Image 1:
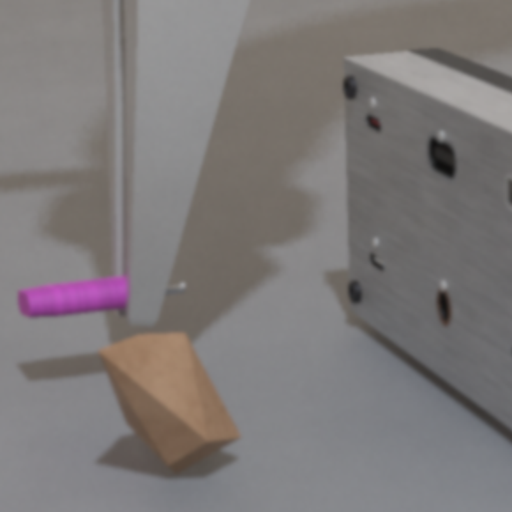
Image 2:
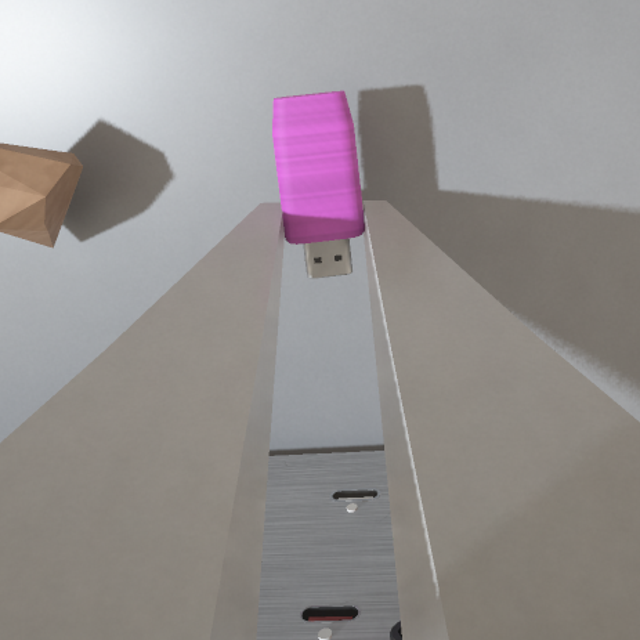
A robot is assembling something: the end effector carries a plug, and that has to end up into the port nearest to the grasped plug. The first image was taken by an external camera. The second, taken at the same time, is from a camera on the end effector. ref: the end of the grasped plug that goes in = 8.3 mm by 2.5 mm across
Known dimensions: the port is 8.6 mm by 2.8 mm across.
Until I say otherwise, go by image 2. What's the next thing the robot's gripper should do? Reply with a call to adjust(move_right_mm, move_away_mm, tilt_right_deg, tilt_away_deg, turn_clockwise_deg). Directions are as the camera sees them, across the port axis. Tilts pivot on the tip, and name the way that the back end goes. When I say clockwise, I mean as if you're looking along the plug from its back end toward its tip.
adjust(-0.1, 0.0, 0, 0, 9)
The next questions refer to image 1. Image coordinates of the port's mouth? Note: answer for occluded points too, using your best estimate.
(376, 262)
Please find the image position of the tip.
(180, 285)
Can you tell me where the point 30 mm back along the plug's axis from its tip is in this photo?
(36, 302)
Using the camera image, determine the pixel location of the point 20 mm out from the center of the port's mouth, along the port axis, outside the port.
(286, 272)
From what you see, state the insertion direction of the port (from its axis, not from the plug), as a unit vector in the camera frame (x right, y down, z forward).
[0.95, -0.12, 0.30]
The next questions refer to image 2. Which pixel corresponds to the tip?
(330, 275)
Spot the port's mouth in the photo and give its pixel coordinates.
(355, 494)
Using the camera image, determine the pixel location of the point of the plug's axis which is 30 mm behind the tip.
(310, 109)
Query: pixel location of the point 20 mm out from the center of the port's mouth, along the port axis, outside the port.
(343, 395)
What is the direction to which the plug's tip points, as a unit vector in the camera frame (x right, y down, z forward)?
[0.10, 0.99, 0.14]
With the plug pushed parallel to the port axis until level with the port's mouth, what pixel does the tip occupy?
(355, 494)
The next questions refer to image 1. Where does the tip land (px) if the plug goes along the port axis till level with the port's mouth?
(376, 261)
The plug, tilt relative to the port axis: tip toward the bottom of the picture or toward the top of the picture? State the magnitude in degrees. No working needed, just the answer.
0.0°
